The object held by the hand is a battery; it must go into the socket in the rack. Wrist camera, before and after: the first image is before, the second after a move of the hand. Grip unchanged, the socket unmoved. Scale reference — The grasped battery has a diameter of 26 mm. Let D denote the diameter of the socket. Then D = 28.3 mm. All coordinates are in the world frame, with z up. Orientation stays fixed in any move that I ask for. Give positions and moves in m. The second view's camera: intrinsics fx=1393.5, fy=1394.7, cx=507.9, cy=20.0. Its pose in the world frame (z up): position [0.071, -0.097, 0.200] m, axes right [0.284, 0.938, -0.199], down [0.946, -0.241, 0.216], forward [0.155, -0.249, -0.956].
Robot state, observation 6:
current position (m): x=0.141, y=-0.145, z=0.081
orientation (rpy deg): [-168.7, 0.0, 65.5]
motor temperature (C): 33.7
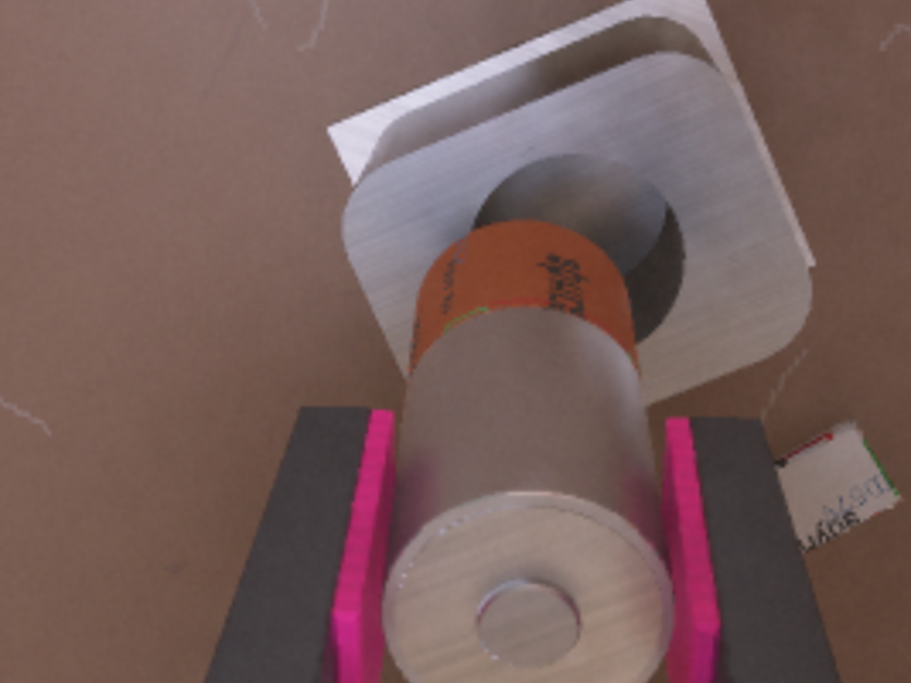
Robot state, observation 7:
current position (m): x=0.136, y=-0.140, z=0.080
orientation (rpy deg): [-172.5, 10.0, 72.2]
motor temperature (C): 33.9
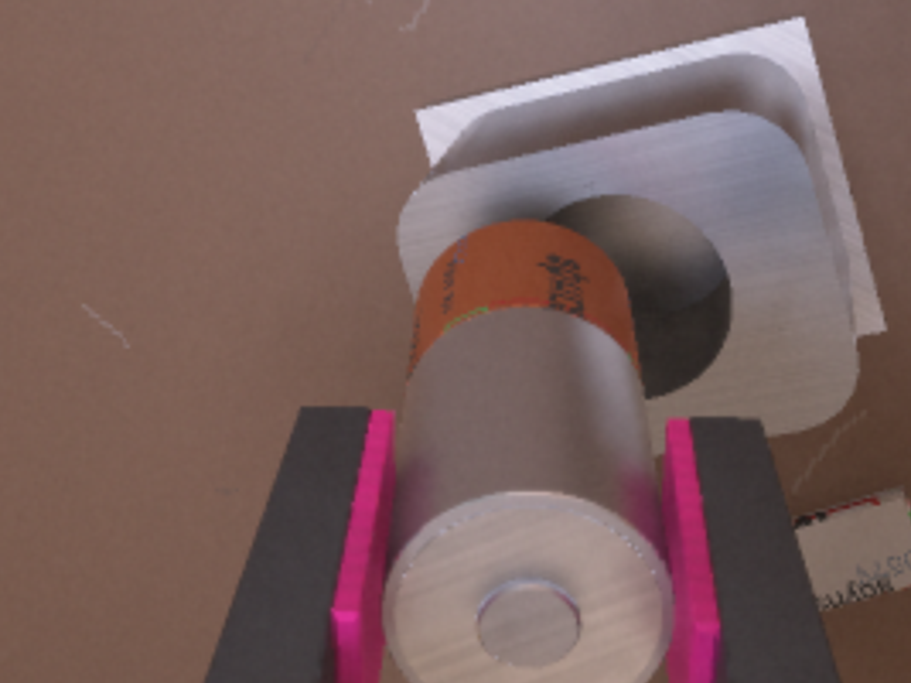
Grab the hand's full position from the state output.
x=0.136, y=-0.140, z=0.080
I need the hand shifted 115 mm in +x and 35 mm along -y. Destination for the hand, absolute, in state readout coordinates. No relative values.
x=0.251, y=-0.175, z=0.080
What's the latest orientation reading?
[-172.5, 10.0, 72.2]
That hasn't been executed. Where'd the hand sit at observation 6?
x=0.141, y=-0.145, z=0.081
